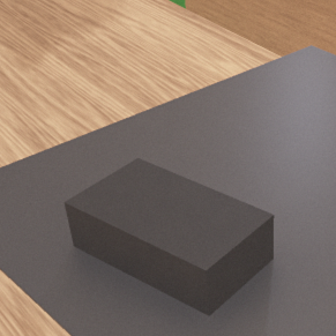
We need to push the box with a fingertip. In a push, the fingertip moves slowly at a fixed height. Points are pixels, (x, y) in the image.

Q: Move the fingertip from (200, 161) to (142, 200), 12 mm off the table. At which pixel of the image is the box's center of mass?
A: (170, 231)

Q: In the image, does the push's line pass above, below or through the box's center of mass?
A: Above it

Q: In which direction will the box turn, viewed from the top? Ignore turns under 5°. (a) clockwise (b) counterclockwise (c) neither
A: b
